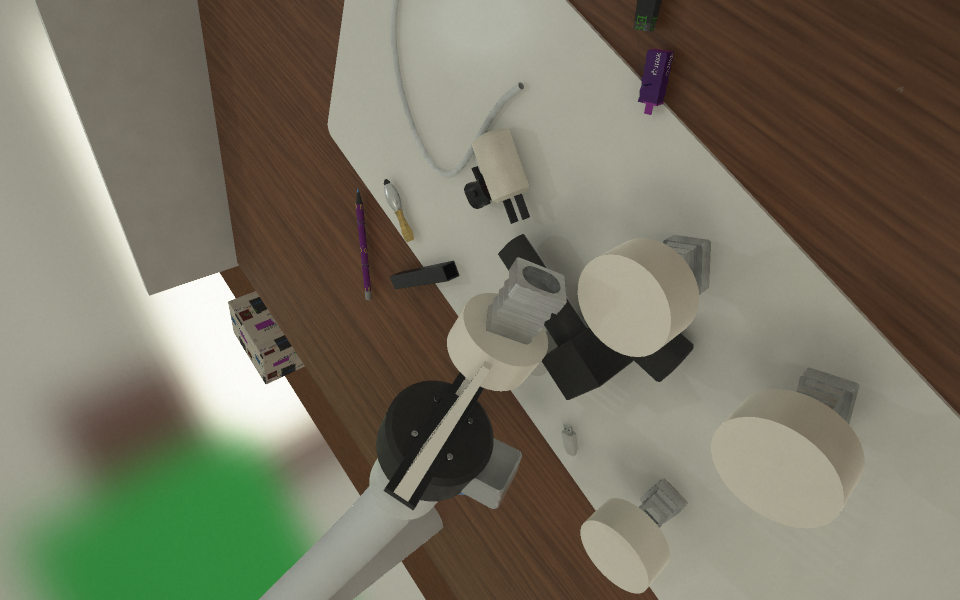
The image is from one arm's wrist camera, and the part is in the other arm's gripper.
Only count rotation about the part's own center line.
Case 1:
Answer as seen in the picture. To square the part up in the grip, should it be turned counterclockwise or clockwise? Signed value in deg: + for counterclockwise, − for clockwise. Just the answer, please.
-21
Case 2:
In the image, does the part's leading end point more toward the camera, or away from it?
Toward
